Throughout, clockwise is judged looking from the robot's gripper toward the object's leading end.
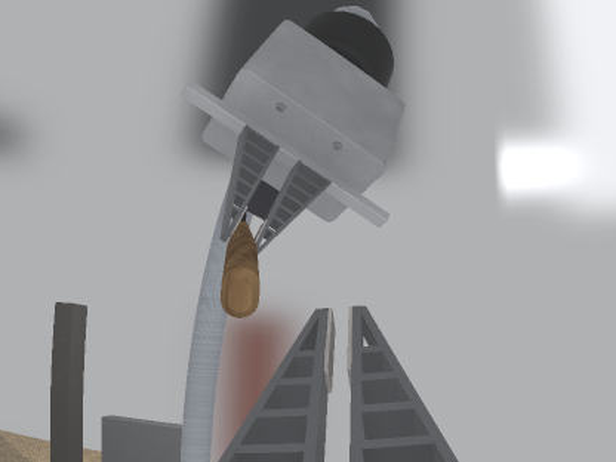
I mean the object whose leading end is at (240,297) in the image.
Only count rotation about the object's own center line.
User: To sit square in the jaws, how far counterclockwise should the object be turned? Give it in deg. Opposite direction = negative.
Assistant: 28
